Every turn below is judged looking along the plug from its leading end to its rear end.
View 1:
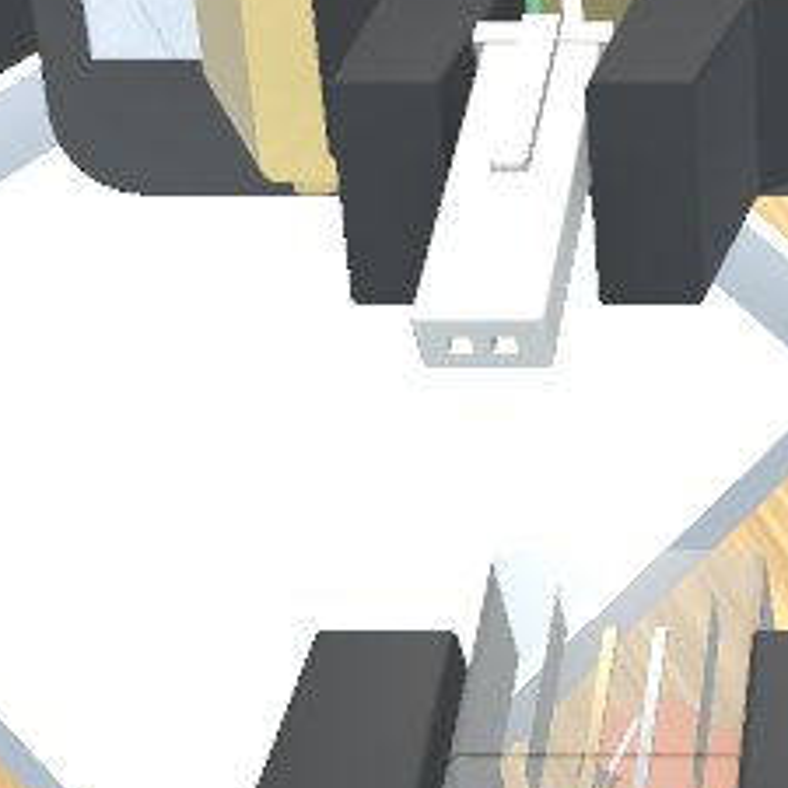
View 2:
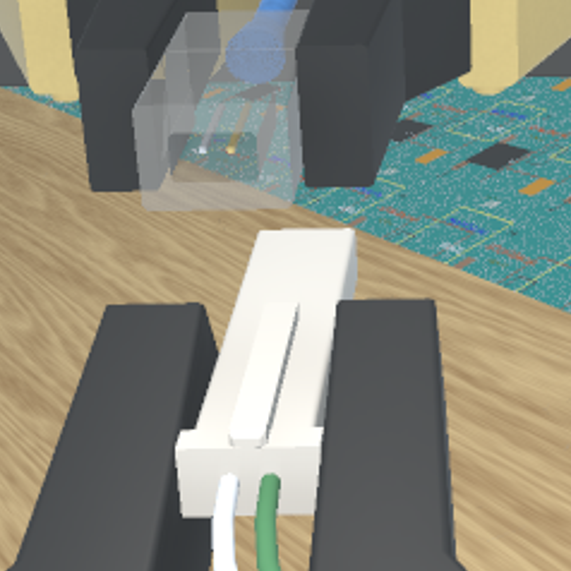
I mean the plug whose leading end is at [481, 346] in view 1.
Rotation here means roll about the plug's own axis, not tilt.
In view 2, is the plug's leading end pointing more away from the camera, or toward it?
Away
